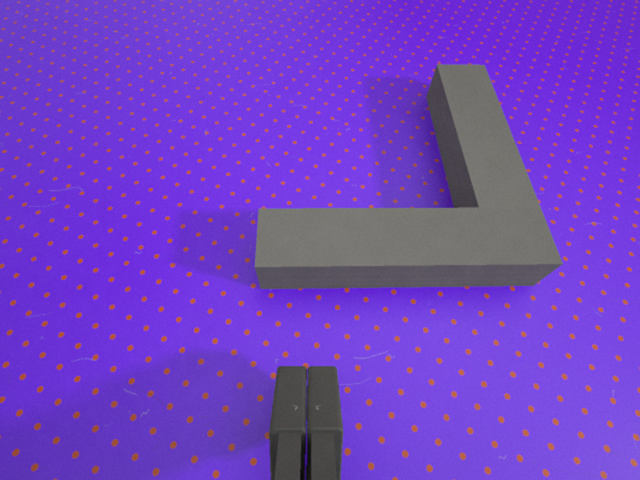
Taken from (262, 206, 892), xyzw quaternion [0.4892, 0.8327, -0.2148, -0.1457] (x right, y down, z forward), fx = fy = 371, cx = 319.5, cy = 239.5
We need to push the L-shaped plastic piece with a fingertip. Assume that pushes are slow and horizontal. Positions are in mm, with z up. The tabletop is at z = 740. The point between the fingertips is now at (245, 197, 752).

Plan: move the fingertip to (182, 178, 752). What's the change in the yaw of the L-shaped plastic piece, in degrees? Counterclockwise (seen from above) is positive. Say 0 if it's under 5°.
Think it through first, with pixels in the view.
The push goes from (306, 393) to (339, 235).
In the view, it goes mostly up.
The center of mass is at (436, 196).
The push's line passes left of the center of mass.
Pushing up, left of the center of mass, turns it clockwise.
Answer: -12

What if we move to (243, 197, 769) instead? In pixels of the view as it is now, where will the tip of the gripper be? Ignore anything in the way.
(310, 377)

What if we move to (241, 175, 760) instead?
(255, 345)

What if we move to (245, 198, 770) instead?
(308, 385)
